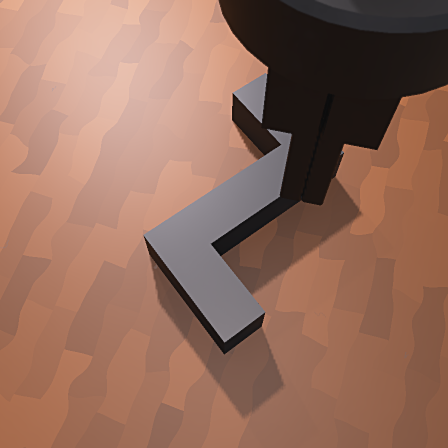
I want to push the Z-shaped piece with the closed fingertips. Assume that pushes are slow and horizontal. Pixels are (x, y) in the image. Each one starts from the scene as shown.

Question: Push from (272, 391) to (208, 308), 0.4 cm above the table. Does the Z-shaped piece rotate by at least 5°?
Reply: Yes

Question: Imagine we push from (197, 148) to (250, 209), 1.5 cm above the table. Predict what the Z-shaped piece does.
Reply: It slides along with almost no turn.

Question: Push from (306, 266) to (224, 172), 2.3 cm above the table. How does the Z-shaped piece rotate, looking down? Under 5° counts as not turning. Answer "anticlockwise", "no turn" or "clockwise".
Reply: no turn
